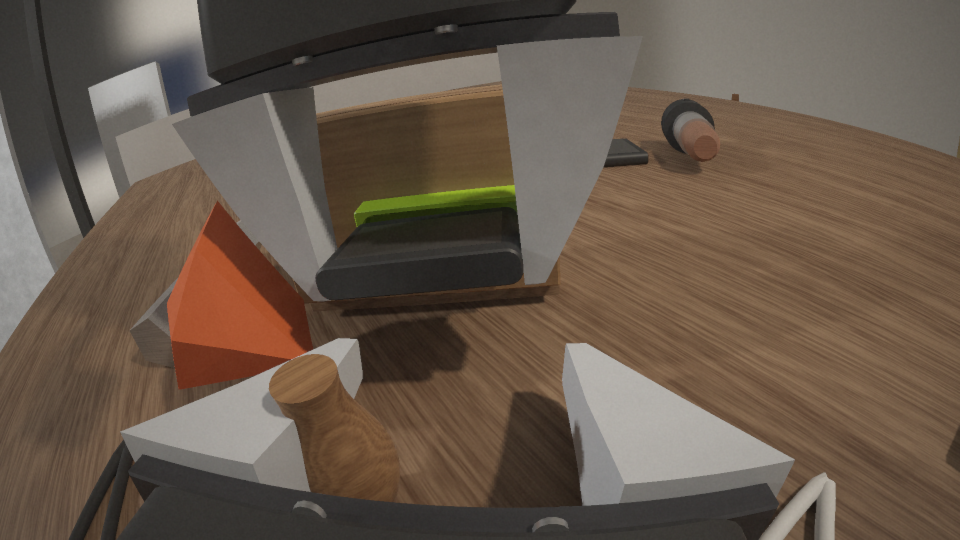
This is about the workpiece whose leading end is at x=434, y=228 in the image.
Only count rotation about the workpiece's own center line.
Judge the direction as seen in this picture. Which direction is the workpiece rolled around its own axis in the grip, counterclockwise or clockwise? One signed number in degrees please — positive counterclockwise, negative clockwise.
0.0
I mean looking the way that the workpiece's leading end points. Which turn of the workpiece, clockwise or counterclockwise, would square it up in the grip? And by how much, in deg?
0.0°
